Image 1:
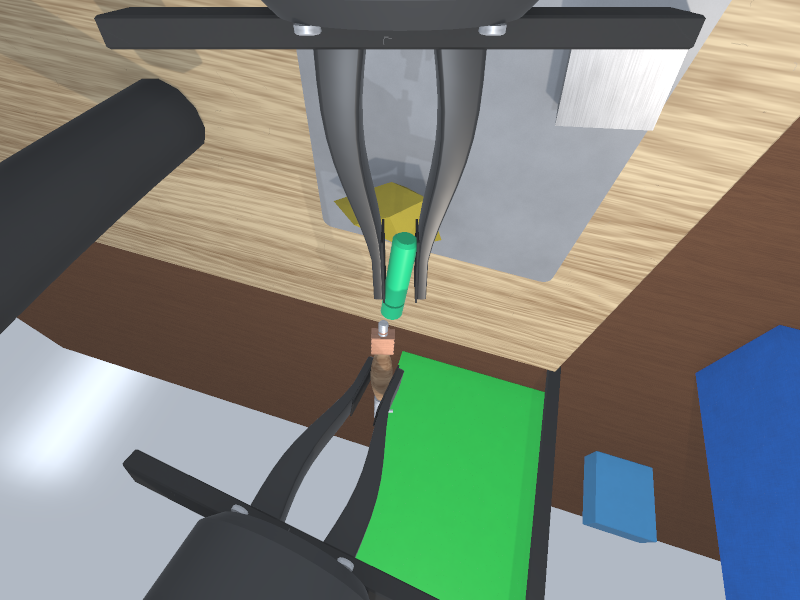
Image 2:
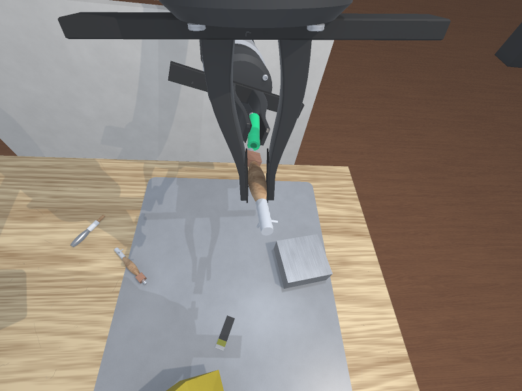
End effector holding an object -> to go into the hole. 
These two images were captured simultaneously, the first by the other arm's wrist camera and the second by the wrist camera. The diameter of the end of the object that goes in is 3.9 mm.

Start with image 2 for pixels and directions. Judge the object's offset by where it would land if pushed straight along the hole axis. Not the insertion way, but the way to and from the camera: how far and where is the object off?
1.4 mm too close to the camera

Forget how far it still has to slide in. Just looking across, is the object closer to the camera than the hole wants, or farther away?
closer

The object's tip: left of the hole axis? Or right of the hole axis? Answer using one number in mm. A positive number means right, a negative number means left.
-2.0

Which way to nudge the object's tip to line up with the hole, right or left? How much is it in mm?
Right, 2.0 mm

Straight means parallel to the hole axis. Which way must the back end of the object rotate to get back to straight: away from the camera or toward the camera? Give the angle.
Away from the camera, 5.5°

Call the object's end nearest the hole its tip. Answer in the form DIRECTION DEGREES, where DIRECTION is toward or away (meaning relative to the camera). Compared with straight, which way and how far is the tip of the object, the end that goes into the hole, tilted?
away 5.5

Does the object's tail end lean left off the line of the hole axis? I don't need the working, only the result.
No

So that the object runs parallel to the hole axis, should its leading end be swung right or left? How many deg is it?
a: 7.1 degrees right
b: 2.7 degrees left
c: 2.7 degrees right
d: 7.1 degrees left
a

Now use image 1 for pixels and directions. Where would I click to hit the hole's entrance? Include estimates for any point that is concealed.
(391, 311)

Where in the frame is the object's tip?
(383, 323)

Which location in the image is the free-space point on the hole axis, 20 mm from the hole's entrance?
(385, 341)

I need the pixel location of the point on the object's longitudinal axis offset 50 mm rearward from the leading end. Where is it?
(380, 397)

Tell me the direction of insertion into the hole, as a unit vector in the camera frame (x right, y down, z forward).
[0.14, -0.65, -0.75]

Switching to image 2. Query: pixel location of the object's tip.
(250, 150)

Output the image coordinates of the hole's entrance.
(253, 145)

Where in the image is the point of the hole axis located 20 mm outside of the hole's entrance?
(253, 165)

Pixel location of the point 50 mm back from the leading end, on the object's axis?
(261, 203)

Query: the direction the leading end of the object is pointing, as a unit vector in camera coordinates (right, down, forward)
[-0.14, -0.66, 0.74]

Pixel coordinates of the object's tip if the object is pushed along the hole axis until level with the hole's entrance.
(250, 144)

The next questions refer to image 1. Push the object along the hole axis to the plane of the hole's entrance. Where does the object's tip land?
(385, 312)

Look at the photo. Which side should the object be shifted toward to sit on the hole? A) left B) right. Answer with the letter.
B

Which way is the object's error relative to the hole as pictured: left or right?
Left
